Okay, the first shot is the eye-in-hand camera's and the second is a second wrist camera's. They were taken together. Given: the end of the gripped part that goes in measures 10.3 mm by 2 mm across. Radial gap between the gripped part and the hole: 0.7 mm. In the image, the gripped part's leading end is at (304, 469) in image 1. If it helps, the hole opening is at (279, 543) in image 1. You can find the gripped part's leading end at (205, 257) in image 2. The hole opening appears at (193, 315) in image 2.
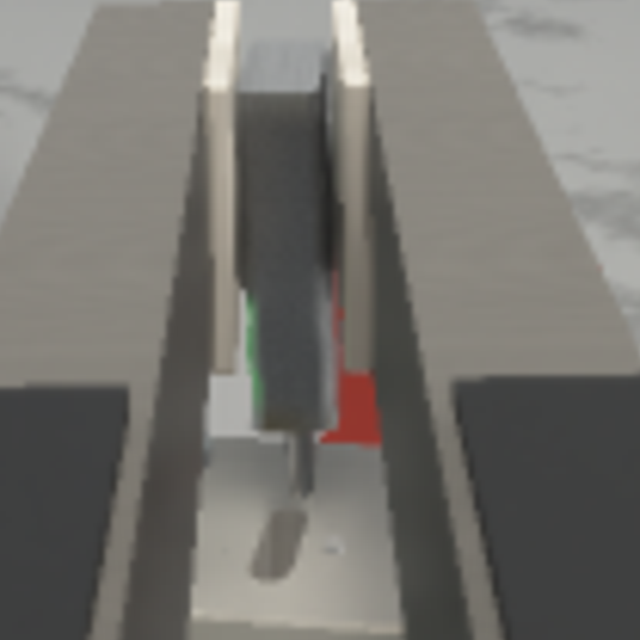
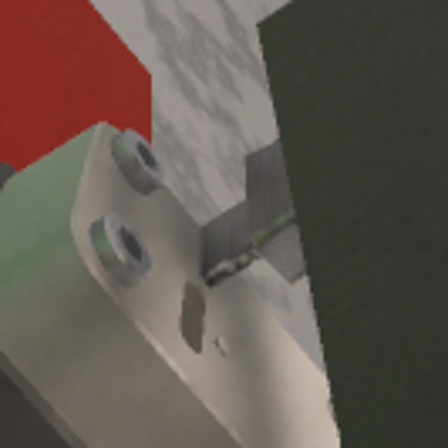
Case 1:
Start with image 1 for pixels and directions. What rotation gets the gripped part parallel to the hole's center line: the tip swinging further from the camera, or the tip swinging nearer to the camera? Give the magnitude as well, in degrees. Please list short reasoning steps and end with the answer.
If it were straight, the gripped part would be seen about 63° from end-on
It's seen about 62° from end-on
Its rear end leans 63 - 62 = 1° nearer to the camera, so its tip points further from the camera
Answer: 1 deg nearer

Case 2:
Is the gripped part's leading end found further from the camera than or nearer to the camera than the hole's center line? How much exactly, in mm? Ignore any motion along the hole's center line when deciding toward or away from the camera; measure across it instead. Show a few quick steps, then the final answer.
Image 1: tip at (304, 469), hole at (279, 543)
Image 2: tip at (205, 257), hole at (193, 315)
Let g be the gap along the axis, d the offset away from image 1's camera, and s the offset to the right in image 1
s ≈ 2.2 mm
In image 1 it looks 6.0 mm out along the axis: 0.88 g + 0.48 d = 6.0
In image 2 it looks -4.6 mm across the axis (down is positive): -0.58 d + 0.82 s = -4.6
Solving: g = 0.8 mm, d = 11.0 mm
Answer: 11.0 mm further

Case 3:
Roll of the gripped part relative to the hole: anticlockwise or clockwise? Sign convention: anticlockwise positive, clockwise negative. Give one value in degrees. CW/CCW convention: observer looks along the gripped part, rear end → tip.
6

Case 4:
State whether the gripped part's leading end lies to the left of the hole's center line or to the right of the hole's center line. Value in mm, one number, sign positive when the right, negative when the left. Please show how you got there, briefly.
Tip at (304, 469), hole at (279, 543)
Gap along the axis ≈ 0.8 mm
Pushed straight in, it lands at (304, 478)
Its miss has a component of 25.6 px to the right
Scale that way ≈ 11.74 px/mm
Offset = 25.6 / 11.74 = 2.2 mm
Answer: 2.2
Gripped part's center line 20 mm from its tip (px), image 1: (292, 253)
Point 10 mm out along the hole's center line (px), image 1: (277, 428)
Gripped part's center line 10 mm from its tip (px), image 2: (285, 207)
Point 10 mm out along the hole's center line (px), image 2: (279, 264)
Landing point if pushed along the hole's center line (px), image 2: (199, 261)
